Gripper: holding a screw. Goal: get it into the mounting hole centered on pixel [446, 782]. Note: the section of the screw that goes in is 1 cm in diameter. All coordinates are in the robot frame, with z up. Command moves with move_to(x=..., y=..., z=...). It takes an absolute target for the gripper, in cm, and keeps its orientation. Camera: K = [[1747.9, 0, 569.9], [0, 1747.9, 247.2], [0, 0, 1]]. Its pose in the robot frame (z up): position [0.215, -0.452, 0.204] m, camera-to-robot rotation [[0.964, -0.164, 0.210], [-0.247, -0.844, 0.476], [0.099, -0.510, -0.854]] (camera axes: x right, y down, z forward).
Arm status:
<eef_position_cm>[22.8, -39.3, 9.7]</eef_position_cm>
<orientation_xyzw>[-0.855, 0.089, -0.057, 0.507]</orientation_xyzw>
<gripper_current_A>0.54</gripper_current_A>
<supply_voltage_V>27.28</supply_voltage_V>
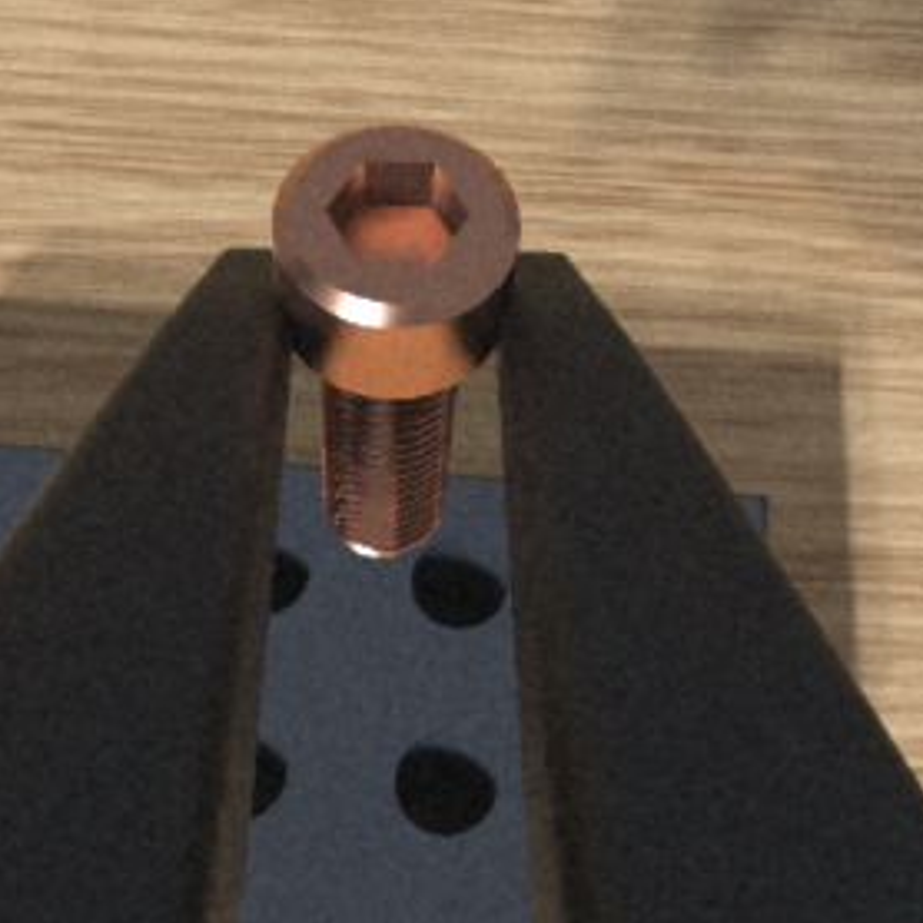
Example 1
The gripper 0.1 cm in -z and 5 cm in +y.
move_to(x=22.8, y=-34.3, z=9.6)
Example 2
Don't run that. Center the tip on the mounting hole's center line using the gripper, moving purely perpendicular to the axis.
move_to(x=23.2, y=-40.6, z=9.7)
